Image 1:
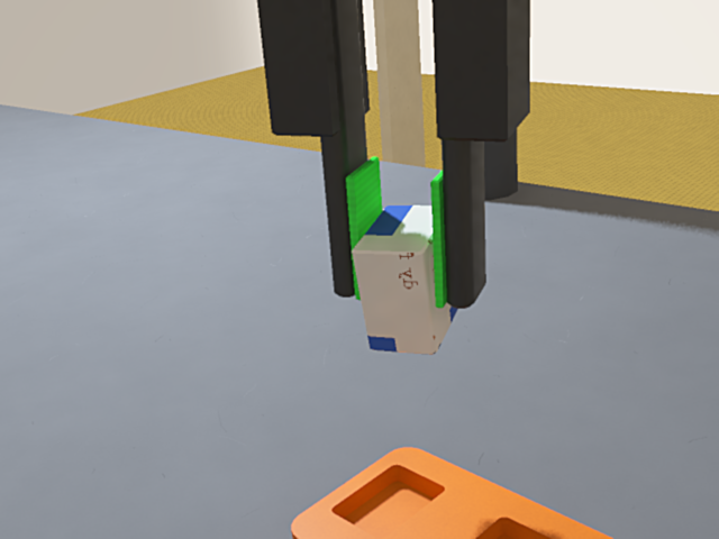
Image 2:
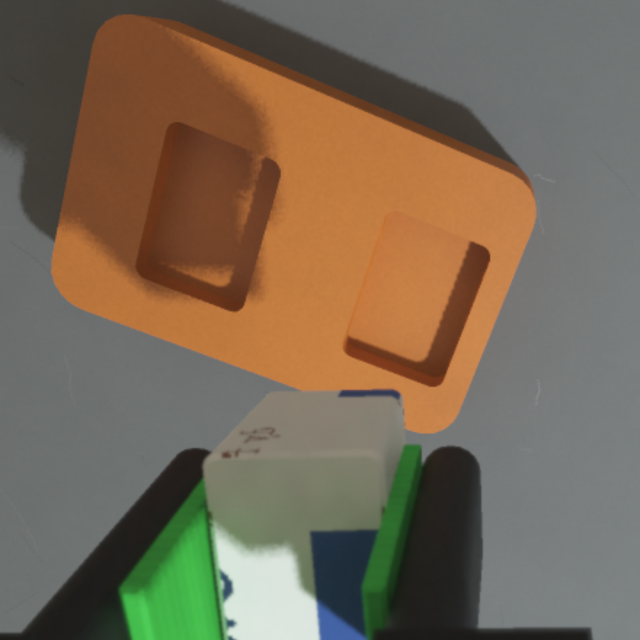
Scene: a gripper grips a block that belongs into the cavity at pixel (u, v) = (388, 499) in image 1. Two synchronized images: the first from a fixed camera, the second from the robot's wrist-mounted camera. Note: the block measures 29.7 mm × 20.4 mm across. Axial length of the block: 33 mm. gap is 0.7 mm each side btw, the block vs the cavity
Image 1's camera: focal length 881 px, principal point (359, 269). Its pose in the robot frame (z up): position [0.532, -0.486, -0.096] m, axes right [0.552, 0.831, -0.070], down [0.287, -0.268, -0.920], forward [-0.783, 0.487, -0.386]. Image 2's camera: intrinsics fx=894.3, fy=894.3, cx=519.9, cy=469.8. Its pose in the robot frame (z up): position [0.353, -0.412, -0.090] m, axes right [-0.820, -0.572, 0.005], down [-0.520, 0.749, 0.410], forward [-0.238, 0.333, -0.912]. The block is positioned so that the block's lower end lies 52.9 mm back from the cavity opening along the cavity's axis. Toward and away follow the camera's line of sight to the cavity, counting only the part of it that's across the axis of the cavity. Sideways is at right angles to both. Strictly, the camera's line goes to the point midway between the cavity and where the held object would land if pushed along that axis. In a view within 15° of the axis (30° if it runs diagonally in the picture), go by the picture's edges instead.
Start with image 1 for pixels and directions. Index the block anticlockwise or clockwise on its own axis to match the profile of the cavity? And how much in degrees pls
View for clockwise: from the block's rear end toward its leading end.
Clockwise, 23°

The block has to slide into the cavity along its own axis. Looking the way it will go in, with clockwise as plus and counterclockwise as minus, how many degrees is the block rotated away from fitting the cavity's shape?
-23°

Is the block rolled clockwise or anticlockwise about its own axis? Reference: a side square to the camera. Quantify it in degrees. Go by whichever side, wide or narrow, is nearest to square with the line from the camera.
Clockwise, 22°

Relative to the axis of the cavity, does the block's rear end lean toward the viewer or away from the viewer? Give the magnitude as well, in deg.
Toward, 5°

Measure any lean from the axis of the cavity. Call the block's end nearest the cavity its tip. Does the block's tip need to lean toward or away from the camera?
It needs to lean toward the camera.

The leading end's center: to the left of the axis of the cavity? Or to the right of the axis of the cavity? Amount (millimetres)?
Right, 12 mm

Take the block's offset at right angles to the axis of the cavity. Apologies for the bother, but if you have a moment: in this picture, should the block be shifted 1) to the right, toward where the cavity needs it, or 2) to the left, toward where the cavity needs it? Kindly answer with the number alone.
2

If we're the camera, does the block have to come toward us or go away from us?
toward us

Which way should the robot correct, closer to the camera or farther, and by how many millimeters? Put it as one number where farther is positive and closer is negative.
-12 mm

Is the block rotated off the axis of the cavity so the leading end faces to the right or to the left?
Right

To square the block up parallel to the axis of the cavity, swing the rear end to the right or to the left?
Right
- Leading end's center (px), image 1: (416, 325)
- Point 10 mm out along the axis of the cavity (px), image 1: (386, 472)
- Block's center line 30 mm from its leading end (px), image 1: (403, 235)
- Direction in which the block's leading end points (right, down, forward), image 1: [0.15, 0.87, 0.46]
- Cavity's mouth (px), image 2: (414, 302)
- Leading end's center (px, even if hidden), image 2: (340, 484)
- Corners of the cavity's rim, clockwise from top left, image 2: (388, 207), (494, 250), (439, 390), (339, 352)
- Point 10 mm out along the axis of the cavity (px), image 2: (409, 315)
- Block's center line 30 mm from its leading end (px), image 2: (306, 564)
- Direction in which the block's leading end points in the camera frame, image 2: [-0.05, -0.31, 0.95]
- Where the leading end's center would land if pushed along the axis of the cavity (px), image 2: (386, 375)
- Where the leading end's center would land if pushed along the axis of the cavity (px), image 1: (424, 473)

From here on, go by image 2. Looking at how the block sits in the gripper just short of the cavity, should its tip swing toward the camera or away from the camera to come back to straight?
Its tip should swing 7° toward the camera.

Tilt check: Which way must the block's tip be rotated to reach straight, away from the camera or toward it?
The tip must be rotated 7° toward the camera.
